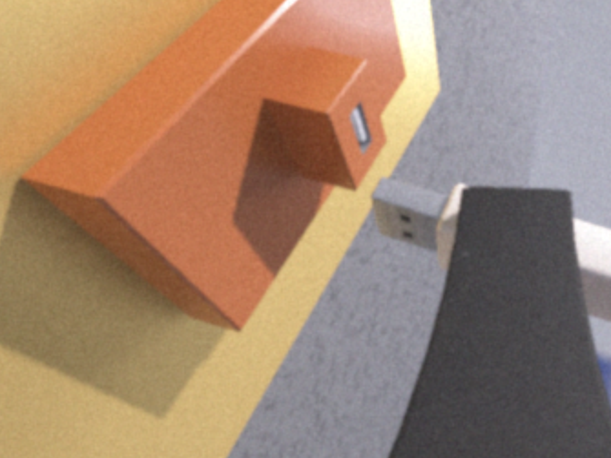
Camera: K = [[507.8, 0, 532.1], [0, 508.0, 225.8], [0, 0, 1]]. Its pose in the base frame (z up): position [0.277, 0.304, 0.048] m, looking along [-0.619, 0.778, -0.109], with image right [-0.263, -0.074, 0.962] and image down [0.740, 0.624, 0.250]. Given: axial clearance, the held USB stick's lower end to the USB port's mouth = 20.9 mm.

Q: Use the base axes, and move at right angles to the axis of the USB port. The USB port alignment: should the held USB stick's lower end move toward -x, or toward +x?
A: -x
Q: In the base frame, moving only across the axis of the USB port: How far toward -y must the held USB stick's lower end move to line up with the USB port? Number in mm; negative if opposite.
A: -12.7
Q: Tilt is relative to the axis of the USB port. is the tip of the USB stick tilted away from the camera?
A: no
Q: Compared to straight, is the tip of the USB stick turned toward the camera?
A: Yes
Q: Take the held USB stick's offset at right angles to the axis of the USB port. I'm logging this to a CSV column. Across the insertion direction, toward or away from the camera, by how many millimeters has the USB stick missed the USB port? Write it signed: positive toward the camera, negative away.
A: 28.8
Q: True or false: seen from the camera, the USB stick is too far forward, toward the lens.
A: True
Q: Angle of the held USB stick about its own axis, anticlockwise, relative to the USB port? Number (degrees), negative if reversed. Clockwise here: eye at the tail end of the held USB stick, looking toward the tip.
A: 2
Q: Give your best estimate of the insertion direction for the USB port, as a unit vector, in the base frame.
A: [0.00, 0.00, -1.00]
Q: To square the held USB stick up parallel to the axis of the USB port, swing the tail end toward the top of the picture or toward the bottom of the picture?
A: up
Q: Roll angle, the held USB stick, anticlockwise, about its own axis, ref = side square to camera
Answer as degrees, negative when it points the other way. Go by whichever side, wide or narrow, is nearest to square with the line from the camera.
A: -29
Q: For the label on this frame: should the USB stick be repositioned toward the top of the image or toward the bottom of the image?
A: Top
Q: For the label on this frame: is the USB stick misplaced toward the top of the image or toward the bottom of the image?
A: Bottom
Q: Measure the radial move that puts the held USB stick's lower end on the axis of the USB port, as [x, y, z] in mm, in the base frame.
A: [-29.3, 12.7, 0.0]
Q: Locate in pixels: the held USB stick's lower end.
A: [380, 206]
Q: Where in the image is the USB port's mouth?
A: [361, 128]
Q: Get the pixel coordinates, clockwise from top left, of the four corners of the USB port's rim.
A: [360, 100], [372, 140], [362, 155], [349, 115]
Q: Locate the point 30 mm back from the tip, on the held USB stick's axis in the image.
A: [548, 258]
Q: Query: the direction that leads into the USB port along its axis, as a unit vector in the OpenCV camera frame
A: [-0.96, -0.25, 0.11]
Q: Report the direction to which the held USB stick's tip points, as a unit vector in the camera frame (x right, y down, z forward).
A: [-0.95, -0.30, 0.03]
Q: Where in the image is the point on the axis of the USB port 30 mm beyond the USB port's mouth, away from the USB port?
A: [486, 159]
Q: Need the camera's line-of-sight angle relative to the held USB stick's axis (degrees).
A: 72°
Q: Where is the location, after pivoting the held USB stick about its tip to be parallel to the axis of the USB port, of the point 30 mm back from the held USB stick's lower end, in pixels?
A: [550, 251]
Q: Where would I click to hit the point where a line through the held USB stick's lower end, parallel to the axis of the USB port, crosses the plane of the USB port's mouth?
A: [269, 176]
